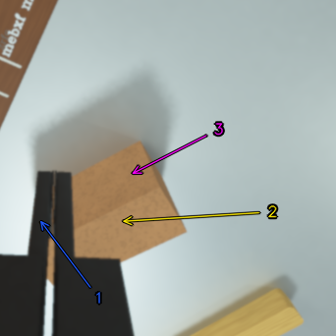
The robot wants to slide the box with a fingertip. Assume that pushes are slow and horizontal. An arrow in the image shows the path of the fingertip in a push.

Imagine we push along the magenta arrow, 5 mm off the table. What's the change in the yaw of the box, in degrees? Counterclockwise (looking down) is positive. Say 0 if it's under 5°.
0
